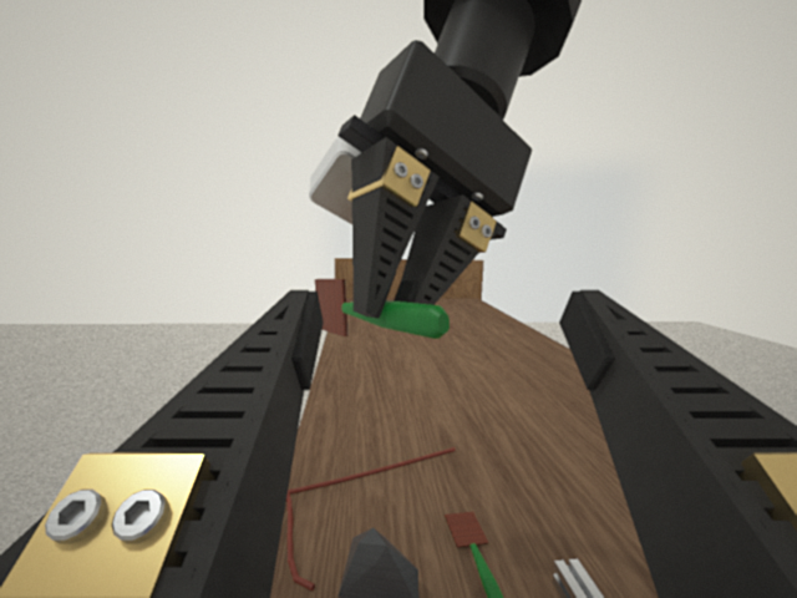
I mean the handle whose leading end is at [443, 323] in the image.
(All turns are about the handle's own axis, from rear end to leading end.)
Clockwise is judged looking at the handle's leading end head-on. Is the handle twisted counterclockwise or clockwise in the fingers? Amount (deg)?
Counterclockwise, 26.6 degrees
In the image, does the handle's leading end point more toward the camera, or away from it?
Toward
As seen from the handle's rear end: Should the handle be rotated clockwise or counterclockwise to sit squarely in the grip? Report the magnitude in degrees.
Counterclockwise, 26.6 degrees
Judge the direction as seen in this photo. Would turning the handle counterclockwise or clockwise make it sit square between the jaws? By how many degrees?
Clockwise, 26.6 degrees
